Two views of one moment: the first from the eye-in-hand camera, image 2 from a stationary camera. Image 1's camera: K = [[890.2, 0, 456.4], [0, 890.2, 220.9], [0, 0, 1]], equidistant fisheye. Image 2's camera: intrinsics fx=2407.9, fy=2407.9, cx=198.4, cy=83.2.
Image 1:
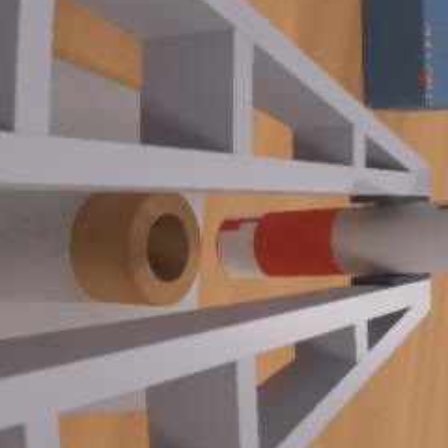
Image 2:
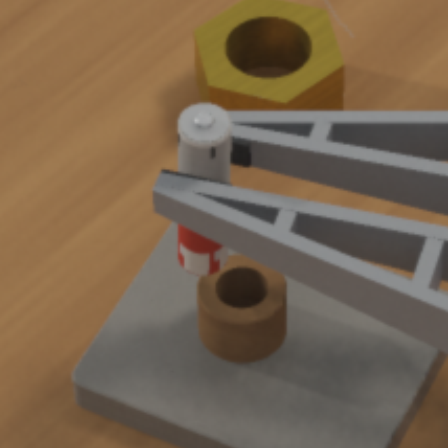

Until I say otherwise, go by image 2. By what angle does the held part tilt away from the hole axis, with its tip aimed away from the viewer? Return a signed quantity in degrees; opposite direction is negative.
4
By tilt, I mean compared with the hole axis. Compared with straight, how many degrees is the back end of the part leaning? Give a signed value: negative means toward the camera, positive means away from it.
-4°
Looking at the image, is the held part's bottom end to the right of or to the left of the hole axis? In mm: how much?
Left, 8 mm
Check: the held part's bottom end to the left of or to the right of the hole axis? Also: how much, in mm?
Left, 8 mm
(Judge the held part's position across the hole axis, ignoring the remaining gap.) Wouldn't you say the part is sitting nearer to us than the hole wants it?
No
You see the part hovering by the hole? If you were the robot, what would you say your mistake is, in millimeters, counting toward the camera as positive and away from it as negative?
-3 mm
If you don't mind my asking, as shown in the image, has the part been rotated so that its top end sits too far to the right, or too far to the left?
Its top end sits 2° too far to the right.
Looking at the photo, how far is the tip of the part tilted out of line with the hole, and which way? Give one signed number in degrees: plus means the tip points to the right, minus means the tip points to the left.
-2°
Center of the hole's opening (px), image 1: (168, 247)
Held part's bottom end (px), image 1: (233, 246)
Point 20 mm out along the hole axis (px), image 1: (272, 249)
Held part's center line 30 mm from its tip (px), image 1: (393, 238)
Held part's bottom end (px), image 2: (202, 256)
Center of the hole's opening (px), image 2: (241, 287)
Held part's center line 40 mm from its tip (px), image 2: (204, 135)
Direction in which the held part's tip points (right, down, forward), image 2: [-0.01, 0.65, 0.76]
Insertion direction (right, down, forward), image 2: [0.03, 0.69, 0.72]
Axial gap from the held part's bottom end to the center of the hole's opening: 7 mm
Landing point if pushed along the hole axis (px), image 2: (203, 278)
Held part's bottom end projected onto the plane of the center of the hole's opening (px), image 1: (199, 246)
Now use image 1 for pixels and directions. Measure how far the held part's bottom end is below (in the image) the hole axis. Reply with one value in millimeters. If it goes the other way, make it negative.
0
